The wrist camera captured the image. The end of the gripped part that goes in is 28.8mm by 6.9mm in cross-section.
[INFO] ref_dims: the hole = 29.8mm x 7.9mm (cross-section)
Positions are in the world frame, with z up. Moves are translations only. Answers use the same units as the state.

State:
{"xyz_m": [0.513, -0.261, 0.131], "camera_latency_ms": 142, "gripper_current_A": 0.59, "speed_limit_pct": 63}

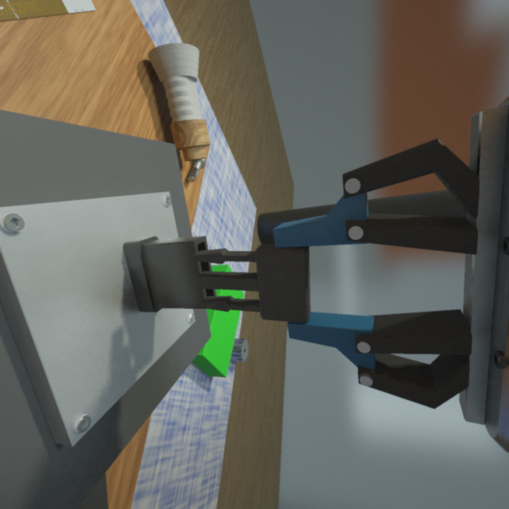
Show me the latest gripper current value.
0.59 A

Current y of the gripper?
-0.261

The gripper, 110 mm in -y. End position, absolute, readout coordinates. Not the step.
[0.513, -0.371, 0.131]
